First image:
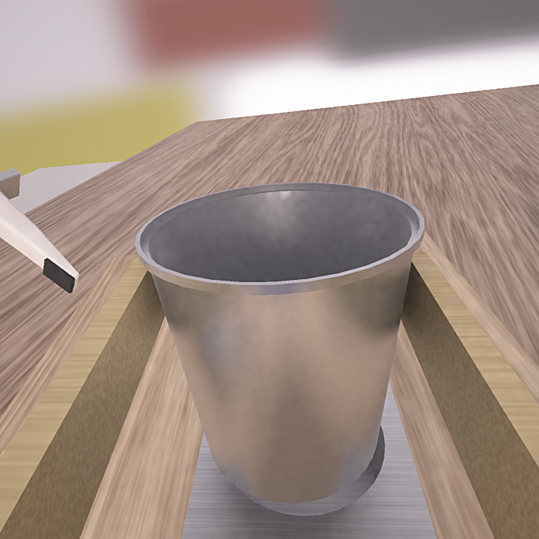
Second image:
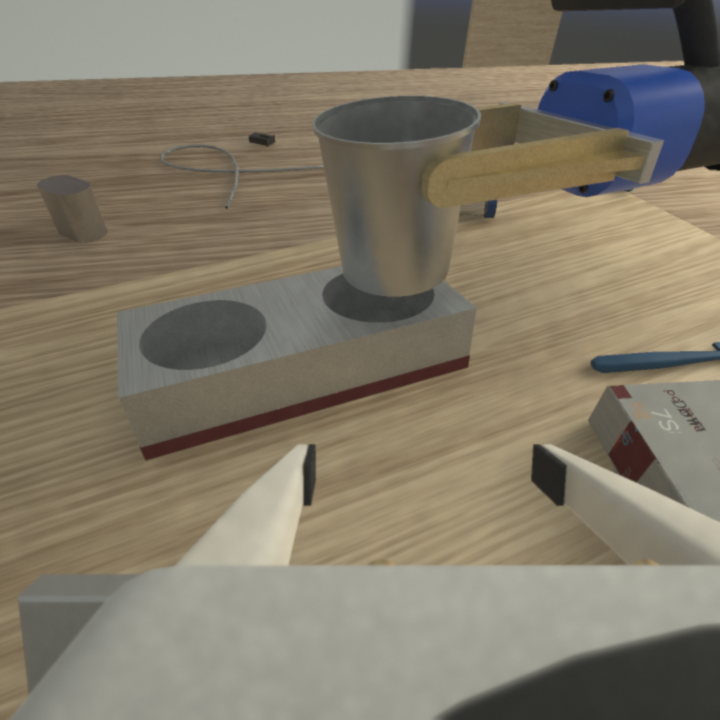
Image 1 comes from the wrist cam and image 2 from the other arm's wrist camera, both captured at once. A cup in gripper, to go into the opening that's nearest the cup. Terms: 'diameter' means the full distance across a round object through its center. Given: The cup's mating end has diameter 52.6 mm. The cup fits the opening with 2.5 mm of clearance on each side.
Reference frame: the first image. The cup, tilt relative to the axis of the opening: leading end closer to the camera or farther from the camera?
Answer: closer
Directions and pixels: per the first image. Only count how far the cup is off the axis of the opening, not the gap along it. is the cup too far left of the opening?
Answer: yes
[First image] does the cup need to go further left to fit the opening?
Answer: no
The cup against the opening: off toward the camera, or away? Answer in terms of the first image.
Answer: toward the camera
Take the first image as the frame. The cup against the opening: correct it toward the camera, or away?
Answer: away
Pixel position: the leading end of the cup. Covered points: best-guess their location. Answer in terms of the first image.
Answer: [291, 423]
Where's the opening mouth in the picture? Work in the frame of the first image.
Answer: [299, 431]
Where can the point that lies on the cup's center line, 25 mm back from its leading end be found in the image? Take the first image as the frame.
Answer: [287, 360]
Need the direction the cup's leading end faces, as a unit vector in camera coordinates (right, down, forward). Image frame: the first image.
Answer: [0.07, 0.89, 0.44]
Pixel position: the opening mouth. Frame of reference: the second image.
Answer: [377, 292]
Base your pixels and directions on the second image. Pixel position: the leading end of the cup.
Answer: [395, 266]
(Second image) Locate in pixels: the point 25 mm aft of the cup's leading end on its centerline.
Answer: [395, 219]
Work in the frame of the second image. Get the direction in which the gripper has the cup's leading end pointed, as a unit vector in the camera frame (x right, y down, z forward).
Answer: [0.06, 0.74, 0.67]
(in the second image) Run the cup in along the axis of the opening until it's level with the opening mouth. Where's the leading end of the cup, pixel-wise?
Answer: [394, 291]
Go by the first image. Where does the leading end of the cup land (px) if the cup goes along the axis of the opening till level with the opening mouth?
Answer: [291, 451]
